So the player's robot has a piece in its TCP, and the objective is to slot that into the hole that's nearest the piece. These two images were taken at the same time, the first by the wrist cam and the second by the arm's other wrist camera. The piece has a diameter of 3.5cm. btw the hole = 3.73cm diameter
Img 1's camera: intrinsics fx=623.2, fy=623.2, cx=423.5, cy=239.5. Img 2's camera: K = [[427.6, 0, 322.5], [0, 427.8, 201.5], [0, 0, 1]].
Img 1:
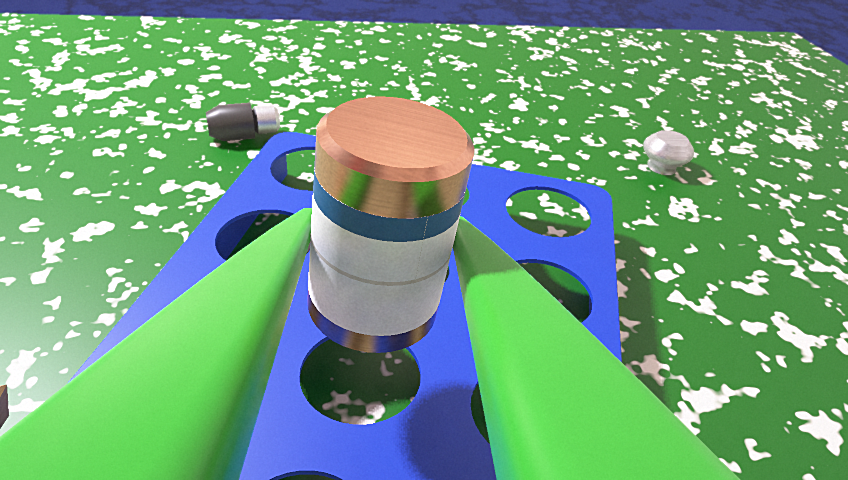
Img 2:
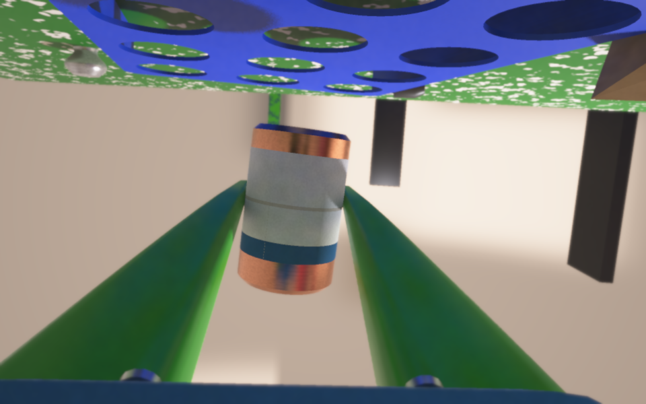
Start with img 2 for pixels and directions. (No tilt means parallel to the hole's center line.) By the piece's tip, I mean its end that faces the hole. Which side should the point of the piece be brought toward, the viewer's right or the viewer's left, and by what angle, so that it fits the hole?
The viewer's left, 4°
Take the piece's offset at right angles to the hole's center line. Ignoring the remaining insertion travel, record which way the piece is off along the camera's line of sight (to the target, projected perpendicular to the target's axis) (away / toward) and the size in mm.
Toward, 3.1 mm
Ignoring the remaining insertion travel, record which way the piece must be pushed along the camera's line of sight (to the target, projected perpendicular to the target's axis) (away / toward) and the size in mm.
Away, 3.1 mm
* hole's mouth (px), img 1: (360, 372)
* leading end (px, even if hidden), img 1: (372, 308)
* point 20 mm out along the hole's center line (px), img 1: (362, 327)
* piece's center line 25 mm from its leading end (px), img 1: (382, 237)
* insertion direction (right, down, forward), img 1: [-0.08, 0.78, 0.62]
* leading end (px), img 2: (303, 129)
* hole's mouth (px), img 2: (315, 41)
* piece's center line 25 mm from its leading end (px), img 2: (294, 198)
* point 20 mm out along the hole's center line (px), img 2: (312, 99)
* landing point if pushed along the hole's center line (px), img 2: (307, 38)
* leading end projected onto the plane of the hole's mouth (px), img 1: (369, 380)
